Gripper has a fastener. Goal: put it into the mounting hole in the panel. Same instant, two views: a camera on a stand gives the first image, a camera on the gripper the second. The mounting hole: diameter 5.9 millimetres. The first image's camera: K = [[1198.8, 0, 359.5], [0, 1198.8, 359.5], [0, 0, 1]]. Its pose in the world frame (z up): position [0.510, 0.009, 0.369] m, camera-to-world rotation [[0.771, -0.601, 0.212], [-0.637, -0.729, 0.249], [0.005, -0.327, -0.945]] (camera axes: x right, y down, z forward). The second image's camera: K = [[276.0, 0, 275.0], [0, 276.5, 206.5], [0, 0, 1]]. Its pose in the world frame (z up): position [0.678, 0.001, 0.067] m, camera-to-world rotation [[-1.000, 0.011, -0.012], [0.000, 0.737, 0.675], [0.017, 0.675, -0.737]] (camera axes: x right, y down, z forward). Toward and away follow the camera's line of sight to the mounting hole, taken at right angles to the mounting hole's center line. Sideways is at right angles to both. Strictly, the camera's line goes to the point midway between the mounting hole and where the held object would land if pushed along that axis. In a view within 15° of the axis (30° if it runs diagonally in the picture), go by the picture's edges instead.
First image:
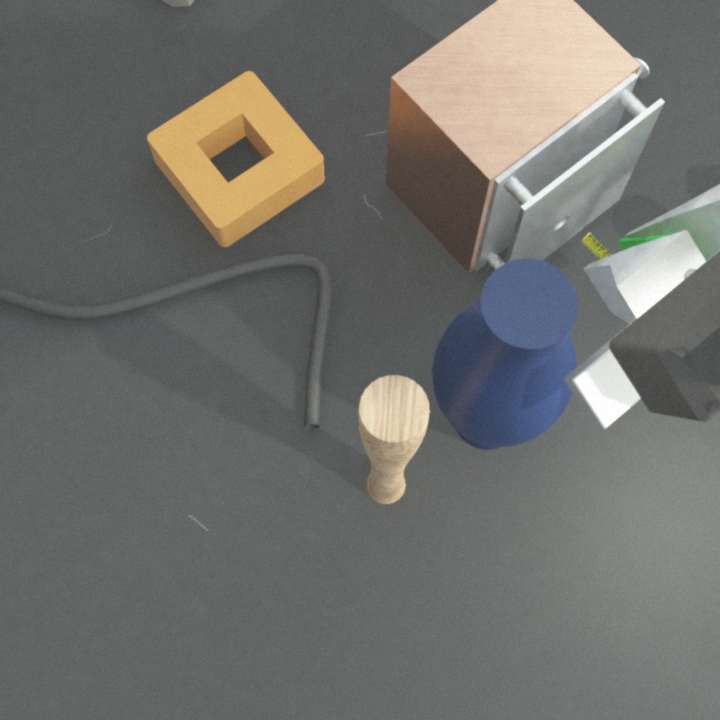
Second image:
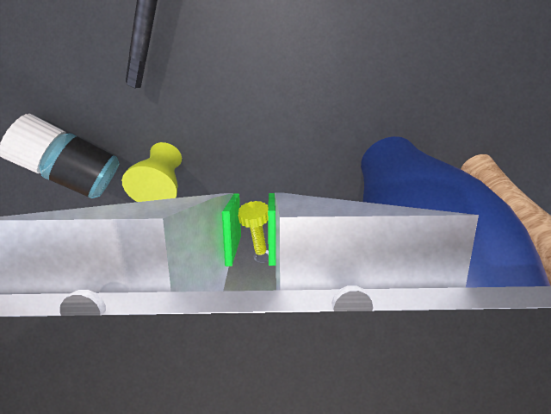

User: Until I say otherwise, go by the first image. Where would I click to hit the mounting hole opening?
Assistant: (561,222)
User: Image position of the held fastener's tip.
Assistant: (585,236)
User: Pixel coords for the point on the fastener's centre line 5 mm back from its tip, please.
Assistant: (595,246)
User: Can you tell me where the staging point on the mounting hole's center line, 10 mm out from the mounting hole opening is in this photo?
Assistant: (581,242)
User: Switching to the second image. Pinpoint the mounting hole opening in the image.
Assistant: (262,255)
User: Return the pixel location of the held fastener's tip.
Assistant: (260,251)
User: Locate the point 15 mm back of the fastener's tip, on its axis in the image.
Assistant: (255,223)
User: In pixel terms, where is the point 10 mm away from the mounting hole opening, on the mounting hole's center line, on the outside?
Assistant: (261,241)
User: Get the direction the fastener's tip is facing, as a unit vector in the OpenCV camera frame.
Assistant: [0.11, 0.81, 0.57]
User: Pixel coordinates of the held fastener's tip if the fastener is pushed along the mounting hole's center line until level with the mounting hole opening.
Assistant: (261,265)
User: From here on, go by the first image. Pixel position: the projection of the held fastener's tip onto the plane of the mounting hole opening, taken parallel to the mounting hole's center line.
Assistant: (564,215)
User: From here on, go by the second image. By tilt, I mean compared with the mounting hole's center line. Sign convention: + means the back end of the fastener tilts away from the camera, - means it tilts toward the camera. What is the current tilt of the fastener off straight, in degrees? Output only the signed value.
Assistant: +8
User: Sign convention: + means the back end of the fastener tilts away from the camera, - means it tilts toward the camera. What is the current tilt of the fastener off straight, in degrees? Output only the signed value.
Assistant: +8
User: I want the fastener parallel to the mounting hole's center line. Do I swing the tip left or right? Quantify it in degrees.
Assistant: 6° left
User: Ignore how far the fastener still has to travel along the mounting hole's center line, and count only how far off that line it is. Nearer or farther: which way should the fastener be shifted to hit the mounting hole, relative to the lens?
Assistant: Farther
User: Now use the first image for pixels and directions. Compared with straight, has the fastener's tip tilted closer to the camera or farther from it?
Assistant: Closer to the camera.
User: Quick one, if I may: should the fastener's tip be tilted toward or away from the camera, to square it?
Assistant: Away
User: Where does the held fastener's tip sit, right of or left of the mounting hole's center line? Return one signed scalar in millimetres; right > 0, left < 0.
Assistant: 2.5
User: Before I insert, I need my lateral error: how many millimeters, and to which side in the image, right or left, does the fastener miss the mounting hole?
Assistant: 2.5 mm, right
